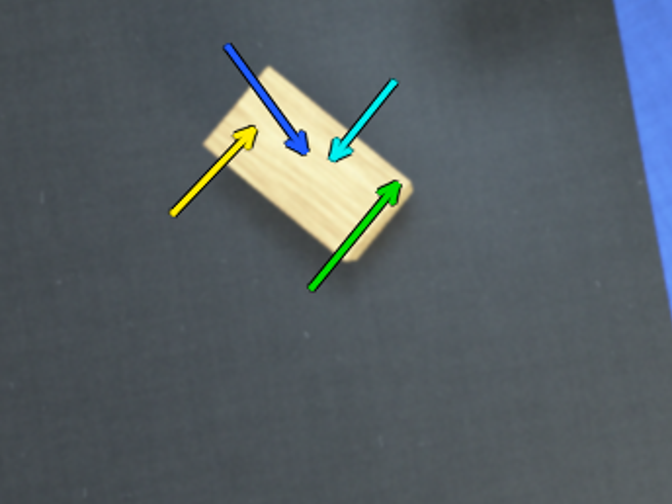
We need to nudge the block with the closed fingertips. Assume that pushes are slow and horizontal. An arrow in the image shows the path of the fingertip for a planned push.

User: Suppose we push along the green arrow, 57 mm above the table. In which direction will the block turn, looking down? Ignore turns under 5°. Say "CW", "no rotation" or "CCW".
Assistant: CCW
